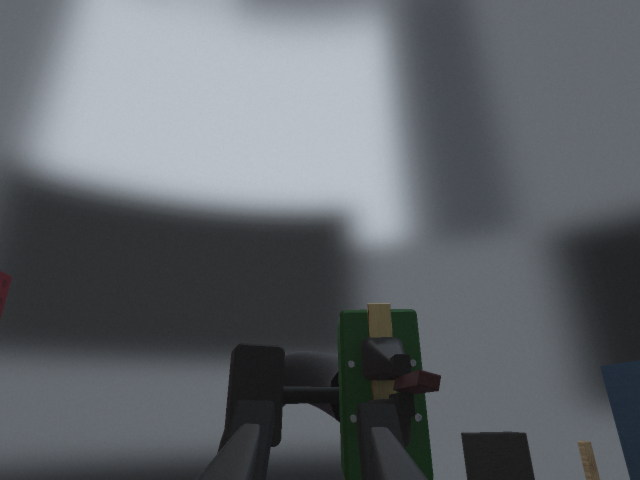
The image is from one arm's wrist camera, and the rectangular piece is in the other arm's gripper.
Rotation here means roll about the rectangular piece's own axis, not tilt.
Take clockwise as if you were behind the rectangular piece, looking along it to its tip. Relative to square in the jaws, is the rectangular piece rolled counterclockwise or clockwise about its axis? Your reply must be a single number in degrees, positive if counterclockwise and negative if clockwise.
16

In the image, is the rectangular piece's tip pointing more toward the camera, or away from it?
toward
